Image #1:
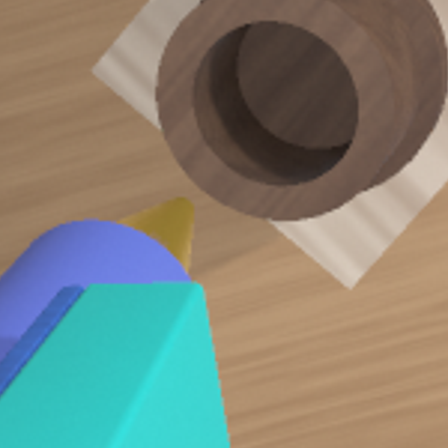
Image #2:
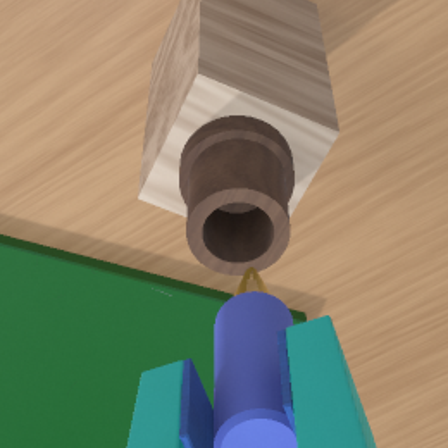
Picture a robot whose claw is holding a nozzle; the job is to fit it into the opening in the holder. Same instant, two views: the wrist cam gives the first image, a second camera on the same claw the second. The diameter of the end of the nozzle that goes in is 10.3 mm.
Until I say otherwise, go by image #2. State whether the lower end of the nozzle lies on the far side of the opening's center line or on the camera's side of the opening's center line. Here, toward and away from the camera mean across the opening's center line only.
camera's side

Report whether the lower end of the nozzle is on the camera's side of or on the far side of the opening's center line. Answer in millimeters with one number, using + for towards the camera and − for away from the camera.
6

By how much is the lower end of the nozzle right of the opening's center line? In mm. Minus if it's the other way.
2

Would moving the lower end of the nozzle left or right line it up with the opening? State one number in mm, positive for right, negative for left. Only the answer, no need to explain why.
-2

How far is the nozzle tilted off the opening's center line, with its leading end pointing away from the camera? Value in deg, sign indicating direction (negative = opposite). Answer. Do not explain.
9

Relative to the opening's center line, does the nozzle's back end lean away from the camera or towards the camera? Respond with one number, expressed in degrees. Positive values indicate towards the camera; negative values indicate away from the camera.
9
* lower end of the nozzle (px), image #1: [181, 208]
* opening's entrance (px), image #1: [275, 104]
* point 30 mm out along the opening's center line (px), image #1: [200, 167]
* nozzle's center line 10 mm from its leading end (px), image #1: [147, 254]
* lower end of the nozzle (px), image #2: [251, 272]
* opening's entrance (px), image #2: [238, 233]
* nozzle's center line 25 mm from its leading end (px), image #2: [254, 339]
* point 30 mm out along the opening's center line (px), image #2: [240, 323]
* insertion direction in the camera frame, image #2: [0.02, -0.60, 0.80]
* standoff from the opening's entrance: 22 mm
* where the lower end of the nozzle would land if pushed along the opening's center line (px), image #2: [248, 208]
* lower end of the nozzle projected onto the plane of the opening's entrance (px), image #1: [238, 158]

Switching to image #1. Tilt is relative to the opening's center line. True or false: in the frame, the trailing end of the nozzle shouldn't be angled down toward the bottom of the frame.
True

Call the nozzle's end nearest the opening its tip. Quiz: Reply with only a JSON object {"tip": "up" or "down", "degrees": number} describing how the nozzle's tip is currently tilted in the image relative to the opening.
{"tip": "up", "degrees": 8}

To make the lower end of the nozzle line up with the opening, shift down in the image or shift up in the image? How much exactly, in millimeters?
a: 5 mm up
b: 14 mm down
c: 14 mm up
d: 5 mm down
a

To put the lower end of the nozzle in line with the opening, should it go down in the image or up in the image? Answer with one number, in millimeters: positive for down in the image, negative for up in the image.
-5
